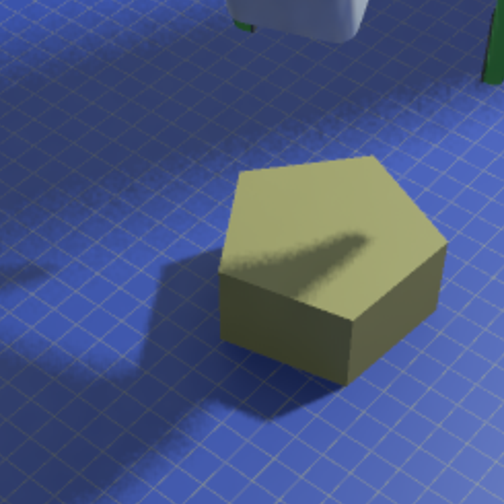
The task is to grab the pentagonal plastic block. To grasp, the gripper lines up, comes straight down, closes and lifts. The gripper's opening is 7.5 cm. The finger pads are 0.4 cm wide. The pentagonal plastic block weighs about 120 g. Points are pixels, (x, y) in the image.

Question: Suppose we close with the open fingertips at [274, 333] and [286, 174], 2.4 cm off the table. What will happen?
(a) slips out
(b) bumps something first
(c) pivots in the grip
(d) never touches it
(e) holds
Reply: e
